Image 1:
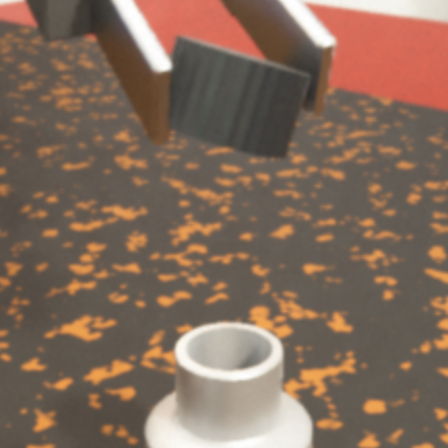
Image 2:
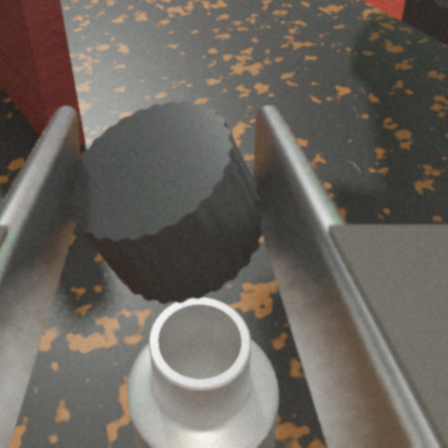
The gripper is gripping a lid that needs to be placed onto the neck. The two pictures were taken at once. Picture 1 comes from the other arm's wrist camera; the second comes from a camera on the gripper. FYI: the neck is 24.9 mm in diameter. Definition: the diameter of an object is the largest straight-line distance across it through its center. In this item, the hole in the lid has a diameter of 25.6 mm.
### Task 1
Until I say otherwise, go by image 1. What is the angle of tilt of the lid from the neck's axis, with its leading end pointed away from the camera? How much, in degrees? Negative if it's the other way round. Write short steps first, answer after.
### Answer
If it were straight, the lid would be seen about 72° from end-on
It's seen about 83° from end-on
Its back end leans 83 - 72 = 11° away from the camera, so its leading end points towards the camera
So: -11
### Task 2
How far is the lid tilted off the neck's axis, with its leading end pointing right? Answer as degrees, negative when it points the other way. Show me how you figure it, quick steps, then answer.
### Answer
Leading end at [219, 137]
10 mm back along its center line: [232, 93]
If it were straight, that would be at [219, 93]
The difference has a component of 13.3 px right
At about 4.63 px/mm, that's 13.3 / 4.63 = 2.9 mm
Its back end leans asin(2.9 / 10) = 17° that way, so its leading end points left
So: -17
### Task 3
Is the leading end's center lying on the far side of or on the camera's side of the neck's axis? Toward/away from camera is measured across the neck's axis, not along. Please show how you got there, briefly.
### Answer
Image 1: leading end at [219, 137], neck at [229, 348]
Image 2: leading end at [187, 229], neck at [199, 339]
Let g be the gap along the axis, d the offset away from image 1's camera, and s the offset to the right in image 1
s ≈ -2.0 mm
In image 1 it looks 46.0 mm out along the axis: 0.86 g + 0.5 d = 46.0
In image 2 it looks 19.1 mm out along the axis: 0.55 g - 0.78 d + 0.31 s = 19.1
Solving: g = 48.4 mm, d = 8.8 mm
So: far side
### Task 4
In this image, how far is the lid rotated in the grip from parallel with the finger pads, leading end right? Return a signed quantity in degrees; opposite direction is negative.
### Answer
-23
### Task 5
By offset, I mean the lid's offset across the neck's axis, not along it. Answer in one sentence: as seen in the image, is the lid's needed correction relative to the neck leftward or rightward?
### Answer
Its needed correction is rightward.
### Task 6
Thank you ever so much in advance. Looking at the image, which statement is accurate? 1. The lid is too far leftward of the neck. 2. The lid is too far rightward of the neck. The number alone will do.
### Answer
1
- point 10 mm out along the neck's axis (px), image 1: [229, 309]
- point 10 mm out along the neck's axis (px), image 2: [198, 314]
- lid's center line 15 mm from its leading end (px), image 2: [154, 178]
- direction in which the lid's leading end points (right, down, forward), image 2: [0.40, 0.71, 0.58]
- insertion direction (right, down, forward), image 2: [0.07, 0.81, 0.59]
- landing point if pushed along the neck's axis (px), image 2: [195, 373]
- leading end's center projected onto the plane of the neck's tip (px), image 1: [220, 330]
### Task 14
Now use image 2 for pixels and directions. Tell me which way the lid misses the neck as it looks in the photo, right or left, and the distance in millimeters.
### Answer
Left, 1.3 millimeters
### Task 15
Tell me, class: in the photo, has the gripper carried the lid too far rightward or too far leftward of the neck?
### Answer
It has carried it too far leftward.
